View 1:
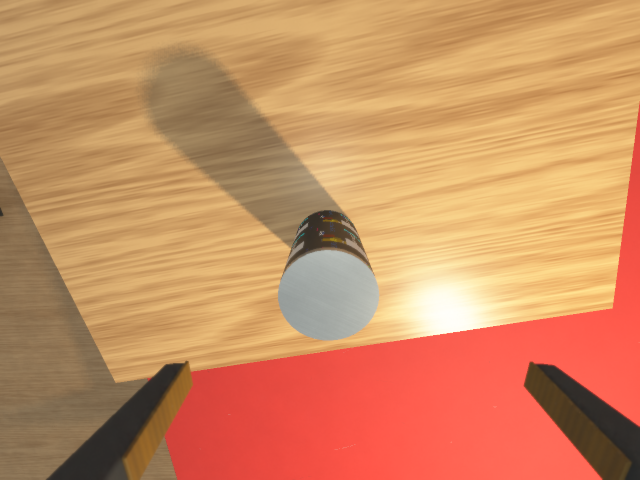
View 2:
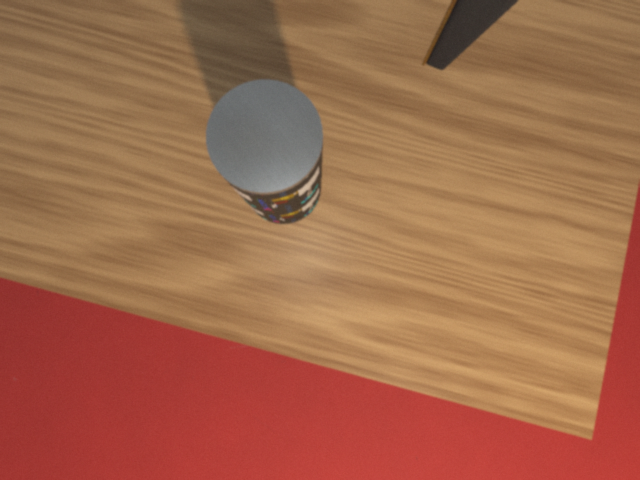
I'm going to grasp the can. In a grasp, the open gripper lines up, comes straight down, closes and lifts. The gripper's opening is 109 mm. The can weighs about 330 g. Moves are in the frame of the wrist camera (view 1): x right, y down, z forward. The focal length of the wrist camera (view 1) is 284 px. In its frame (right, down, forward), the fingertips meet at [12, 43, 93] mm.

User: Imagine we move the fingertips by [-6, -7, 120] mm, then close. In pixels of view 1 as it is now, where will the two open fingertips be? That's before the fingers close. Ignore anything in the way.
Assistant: [255, 288] and [401, 288]

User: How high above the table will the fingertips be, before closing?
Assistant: 95 mm

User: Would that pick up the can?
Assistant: Yes

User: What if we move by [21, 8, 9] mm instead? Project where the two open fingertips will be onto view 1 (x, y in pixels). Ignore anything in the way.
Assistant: [260, 383] and [565, 384]

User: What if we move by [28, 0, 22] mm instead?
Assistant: [283, 347] and [555, 347]
